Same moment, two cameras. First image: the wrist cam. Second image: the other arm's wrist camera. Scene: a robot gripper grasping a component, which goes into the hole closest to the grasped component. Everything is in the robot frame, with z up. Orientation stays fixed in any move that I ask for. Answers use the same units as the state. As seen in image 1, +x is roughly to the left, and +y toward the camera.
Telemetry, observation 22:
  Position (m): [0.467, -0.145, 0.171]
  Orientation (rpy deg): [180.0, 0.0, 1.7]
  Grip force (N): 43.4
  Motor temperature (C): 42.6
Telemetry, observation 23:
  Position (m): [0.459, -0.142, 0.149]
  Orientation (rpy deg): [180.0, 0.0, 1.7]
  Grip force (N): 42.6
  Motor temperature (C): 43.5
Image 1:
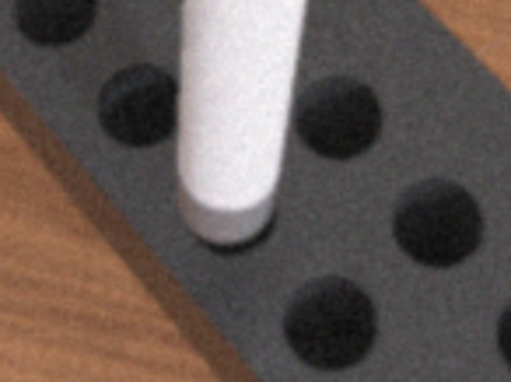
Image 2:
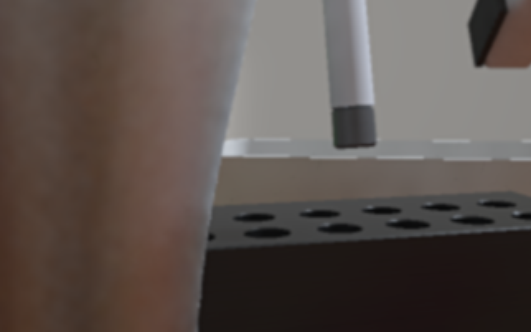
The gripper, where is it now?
[0.459, -0.142, 0.149]

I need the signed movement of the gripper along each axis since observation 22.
[-0.008, 0.003, -0.022]

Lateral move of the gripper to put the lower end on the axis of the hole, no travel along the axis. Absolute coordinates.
[0.459, -0.147, 0.149]
